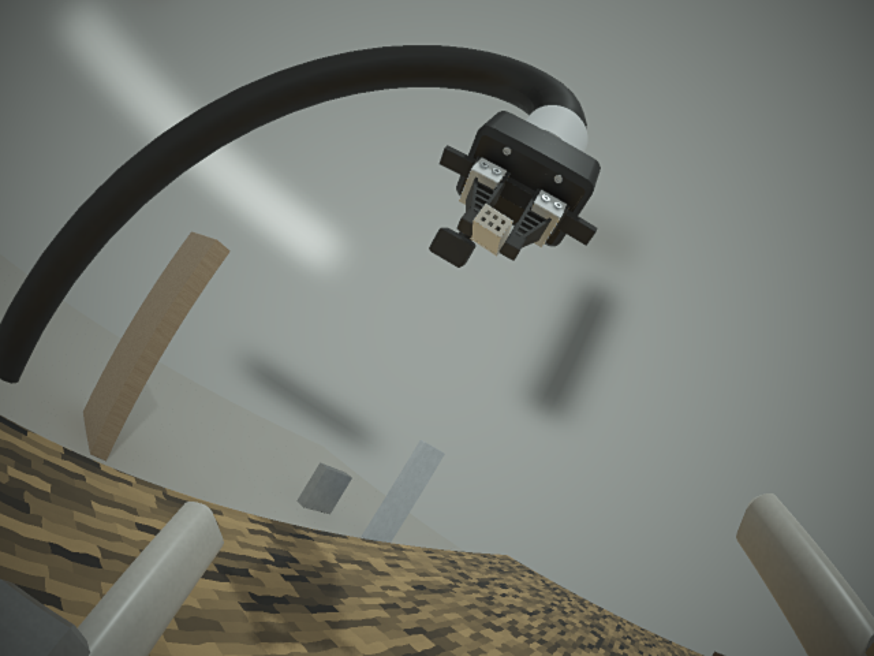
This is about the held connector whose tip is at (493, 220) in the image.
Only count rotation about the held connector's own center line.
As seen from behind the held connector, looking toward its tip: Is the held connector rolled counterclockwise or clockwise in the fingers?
counterclockwise
